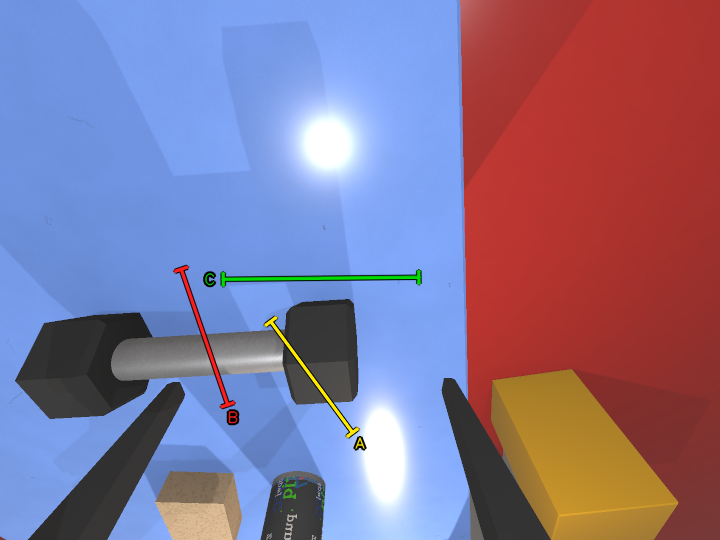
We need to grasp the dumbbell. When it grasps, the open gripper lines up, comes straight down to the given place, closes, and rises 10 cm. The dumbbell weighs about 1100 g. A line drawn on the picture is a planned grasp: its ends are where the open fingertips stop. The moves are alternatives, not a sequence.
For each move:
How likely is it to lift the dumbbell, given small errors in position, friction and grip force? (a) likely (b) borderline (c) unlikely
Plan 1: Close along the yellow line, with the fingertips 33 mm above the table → c
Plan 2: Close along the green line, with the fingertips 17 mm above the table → c
